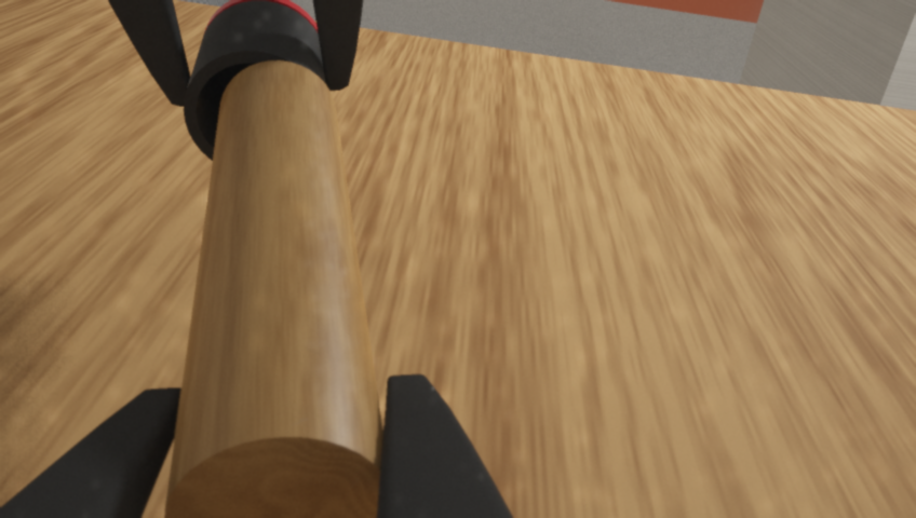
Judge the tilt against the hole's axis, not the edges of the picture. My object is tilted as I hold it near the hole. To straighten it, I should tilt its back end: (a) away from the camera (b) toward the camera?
a
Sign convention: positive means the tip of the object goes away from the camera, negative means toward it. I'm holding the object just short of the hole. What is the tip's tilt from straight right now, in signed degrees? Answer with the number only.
4
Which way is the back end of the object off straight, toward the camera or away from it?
Toward the camera, by 4°.
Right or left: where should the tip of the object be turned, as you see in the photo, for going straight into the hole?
right
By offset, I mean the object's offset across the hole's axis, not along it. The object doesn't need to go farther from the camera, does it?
Yes, it does.
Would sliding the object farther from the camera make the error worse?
No
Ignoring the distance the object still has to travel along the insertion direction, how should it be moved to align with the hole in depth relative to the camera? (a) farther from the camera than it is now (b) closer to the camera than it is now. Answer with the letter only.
a
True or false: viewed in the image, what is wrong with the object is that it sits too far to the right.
True
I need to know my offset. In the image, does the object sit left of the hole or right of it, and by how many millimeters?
Right of it, 5.9 mm
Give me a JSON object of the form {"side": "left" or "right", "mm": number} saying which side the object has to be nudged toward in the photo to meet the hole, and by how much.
{"side": "left", "mm": 5.9}
